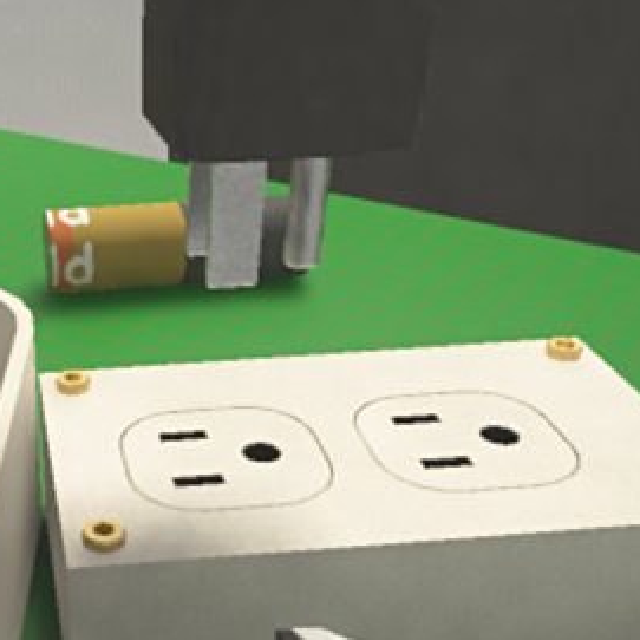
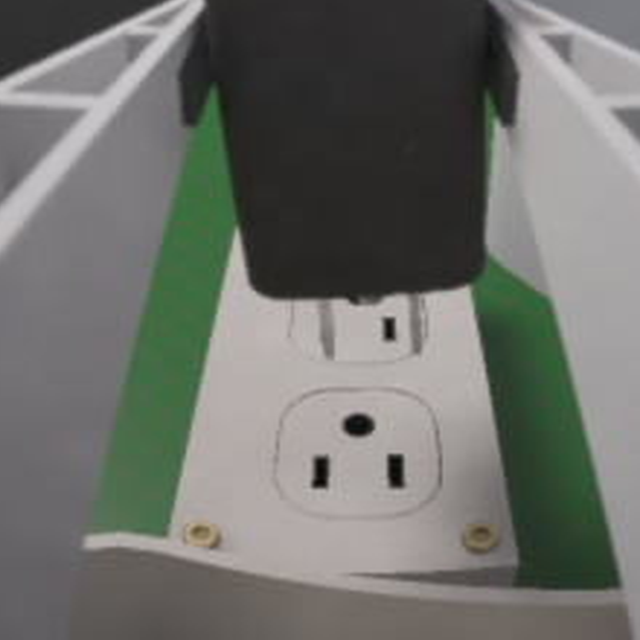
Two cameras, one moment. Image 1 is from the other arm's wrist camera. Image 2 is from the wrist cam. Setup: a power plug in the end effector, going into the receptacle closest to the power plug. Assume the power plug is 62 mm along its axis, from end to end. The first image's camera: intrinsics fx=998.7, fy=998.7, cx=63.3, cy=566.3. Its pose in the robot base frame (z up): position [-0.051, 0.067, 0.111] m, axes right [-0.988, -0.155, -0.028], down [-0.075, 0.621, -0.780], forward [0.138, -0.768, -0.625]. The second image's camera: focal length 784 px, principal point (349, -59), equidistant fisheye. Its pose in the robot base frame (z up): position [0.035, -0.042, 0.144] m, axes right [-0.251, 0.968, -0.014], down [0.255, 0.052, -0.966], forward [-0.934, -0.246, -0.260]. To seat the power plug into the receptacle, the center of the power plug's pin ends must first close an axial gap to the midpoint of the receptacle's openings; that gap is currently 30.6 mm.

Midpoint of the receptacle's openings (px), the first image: (223, 455)
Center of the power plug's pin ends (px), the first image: (257, 266)
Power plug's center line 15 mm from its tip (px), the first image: (267, 146)
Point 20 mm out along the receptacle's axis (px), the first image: (234, 334)
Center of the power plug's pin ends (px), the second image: (372, 322)
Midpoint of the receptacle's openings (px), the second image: (358, 449)
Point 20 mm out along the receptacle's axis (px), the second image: (357, 376)
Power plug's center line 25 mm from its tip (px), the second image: (361, 191)
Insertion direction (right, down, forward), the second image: [0.01, 0.97, 0.26]
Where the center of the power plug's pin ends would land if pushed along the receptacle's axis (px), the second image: (371, 441)
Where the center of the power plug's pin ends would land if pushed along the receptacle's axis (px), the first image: (238, 462)

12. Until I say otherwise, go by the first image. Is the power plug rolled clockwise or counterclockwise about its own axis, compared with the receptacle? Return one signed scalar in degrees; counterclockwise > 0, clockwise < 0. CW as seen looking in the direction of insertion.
1

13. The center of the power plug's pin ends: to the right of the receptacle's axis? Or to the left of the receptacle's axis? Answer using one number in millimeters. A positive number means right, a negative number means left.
2

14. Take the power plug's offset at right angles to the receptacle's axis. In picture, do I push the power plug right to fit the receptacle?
No

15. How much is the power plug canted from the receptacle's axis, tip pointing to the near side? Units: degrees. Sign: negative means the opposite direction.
3

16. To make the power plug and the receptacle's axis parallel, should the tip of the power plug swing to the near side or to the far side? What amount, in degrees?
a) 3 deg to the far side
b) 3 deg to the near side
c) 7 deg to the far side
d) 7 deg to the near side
a

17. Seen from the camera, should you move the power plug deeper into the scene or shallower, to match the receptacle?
Deeper

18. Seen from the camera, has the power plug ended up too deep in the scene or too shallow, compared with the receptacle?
Too shallow

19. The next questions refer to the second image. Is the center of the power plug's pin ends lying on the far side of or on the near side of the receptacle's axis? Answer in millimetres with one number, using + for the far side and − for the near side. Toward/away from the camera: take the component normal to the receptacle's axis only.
2
